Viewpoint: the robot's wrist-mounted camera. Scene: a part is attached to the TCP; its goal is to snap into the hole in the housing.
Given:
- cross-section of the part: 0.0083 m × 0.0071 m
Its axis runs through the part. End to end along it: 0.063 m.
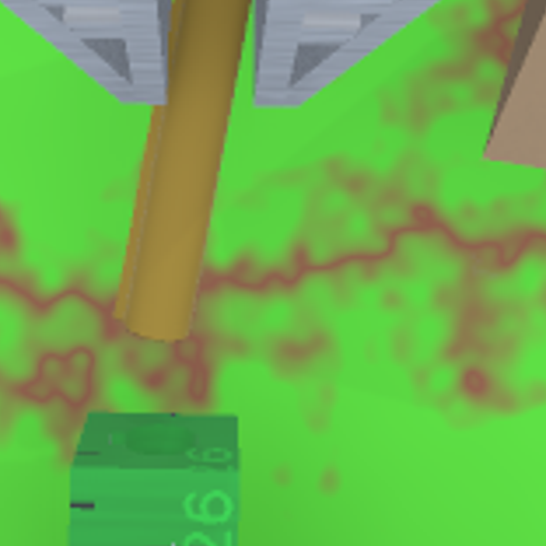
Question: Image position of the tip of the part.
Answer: (155, 329)
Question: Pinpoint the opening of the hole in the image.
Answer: (159, 439)
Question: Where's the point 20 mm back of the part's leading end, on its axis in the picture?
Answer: (190, 146)
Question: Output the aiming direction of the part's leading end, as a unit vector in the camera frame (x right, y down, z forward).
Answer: [-0.18, 0.98, 0.03]
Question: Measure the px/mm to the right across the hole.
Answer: 9.5
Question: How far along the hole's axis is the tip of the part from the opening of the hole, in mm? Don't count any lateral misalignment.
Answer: 11.1 mm
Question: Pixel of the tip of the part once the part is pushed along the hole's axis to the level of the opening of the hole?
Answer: (153, 434)
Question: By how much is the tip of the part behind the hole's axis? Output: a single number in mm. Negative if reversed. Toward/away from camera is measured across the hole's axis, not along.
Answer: 1.3
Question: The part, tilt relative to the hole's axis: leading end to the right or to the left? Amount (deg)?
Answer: 9 degrees left
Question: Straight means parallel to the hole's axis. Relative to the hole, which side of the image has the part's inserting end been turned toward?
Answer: Left
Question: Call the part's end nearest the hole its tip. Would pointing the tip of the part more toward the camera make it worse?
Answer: No
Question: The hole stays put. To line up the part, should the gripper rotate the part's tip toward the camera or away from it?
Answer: Rotate the tip 3° toward the camera.
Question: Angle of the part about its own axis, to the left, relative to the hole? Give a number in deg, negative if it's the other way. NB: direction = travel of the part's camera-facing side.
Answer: 20
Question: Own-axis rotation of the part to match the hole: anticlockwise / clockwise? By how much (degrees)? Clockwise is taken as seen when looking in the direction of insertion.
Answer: 20 degrees anticlockwise
